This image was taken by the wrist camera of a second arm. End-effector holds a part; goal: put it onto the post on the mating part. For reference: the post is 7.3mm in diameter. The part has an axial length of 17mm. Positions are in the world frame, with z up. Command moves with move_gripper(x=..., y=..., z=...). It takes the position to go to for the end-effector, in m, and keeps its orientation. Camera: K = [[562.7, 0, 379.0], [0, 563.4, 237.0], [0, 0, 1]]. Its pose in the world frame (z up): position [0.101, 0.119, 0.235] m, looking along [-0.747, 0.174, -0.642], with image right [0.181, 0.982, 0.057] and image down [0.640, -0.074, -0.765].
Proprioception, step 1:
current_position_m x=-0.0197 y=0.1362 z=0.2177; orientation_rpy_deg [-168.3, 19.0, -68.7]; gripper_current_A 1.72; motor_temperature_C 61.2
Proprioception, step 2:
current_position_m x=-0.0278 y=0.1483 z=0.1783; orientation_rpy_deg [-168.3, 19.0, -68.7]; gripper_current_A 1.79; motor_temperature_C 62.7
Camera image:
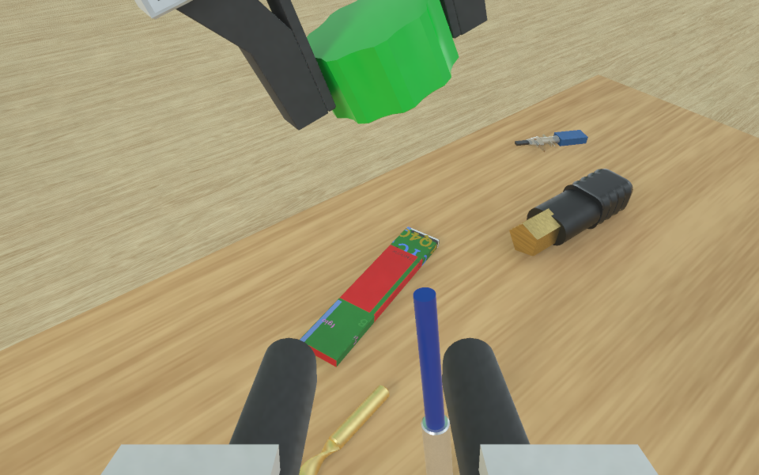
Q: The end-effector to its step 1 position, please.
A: move_gripper(x=-0.0197, y=0.1362, z=0.2177)
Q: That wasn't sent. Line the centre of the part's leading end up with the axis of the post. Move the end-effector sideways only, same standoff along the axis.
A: move_gripper(x=-0.0271, y=0.1513, z=0.1788)
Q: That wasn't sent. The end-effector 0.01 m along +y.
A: move_gripper(x=-0.0278, y=0.1583, z=0.1783)
